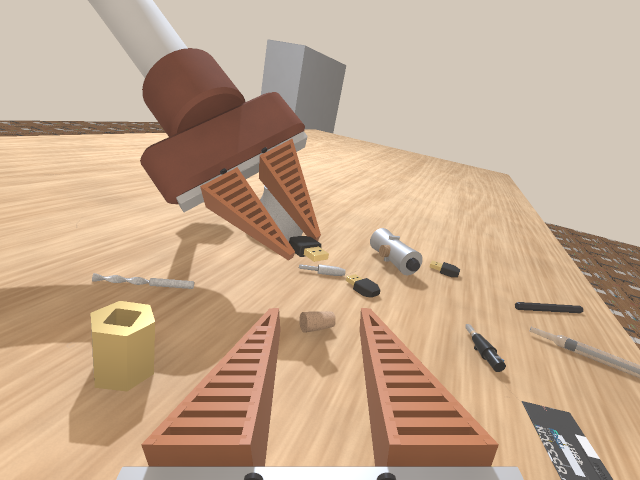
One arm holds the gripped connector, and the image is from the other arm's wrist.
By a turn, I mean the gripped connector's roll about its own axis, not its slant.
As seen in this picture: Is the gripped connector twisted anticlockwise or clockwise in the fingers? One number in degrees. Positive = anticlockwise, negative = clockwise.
-28
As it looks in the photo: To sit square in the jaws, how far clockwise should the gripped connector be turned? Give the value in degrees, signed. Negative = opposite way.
-28
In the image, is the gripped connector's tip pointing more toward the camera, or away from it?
toward
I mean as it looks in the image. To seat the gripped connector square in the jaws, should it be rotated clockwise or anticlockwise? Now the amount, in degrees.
anticlockwise, 28°
